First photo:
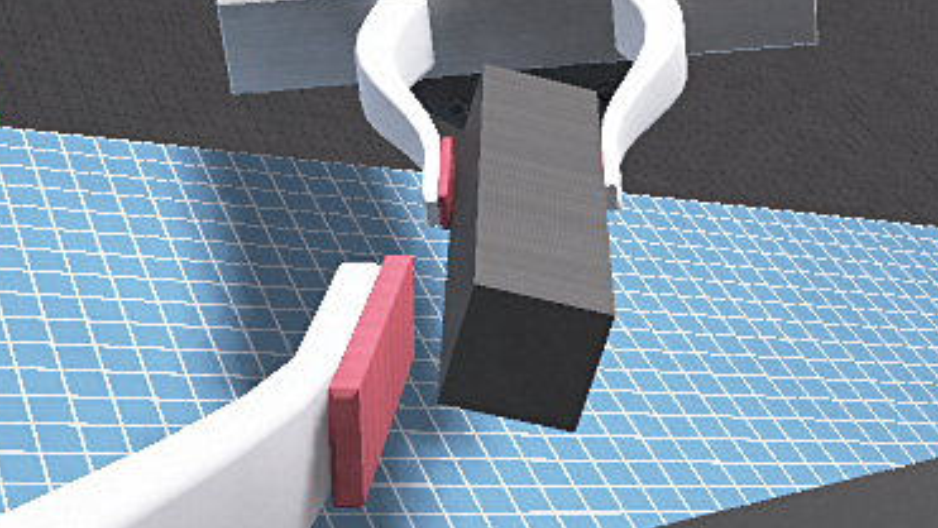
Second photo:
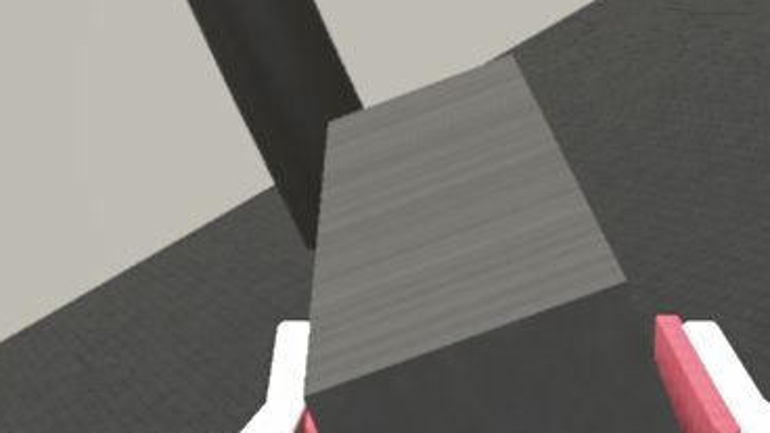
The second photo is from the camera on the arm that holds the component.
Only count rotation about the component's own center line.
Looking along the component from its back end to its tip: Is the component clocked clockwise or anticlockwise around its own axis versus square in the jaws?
anticlockwise
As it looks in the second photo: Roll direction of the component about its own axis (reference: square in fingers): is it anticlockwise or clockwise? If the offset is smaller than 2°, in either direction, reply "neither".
anticlockwise
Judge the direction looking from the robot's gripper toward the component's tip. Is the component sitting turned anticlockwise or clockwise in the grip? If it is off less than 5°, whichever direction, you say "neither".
anticlockwise
